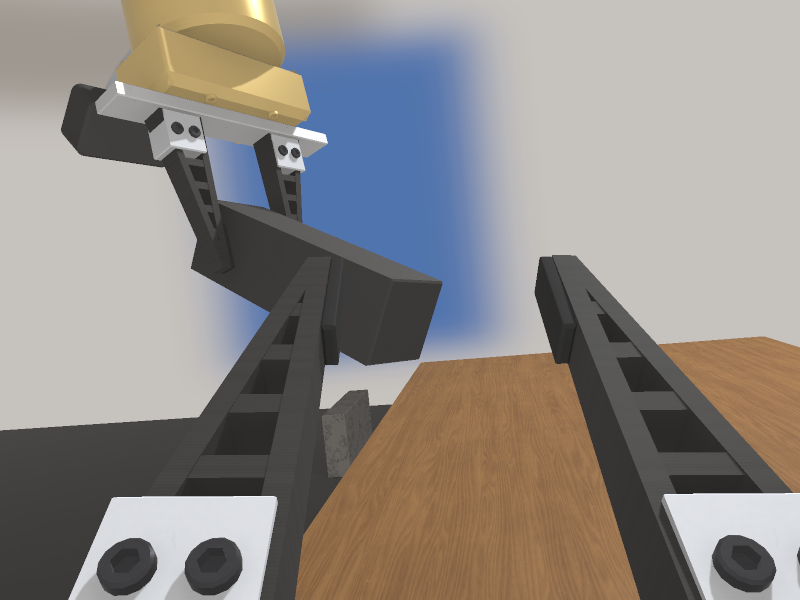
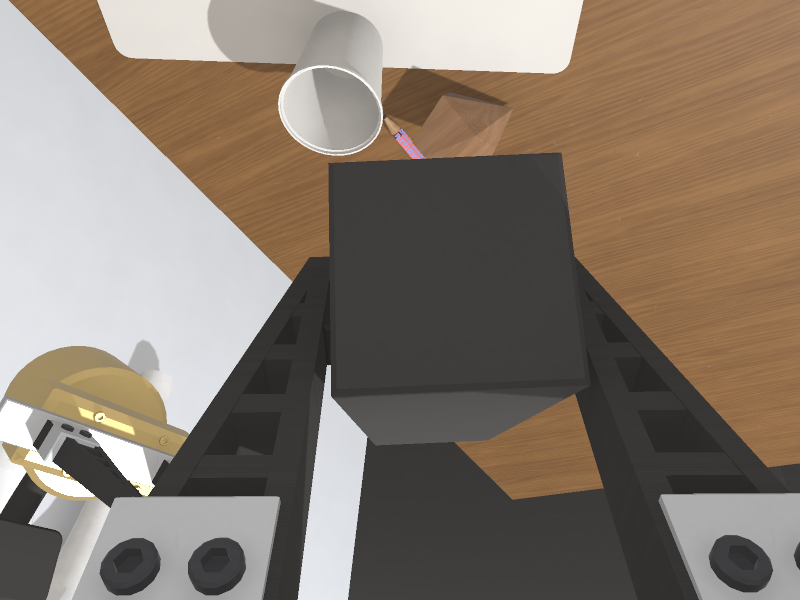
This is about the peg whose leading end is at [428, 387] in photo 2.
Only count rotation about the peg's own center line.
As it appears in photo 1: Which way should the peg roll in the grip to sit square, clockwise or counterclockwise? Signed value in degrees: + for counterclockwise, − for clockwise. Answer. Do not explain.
+2
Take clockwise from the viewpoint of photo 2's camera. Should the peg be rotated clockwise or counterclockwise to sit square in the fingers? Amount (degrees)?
2° clockwise
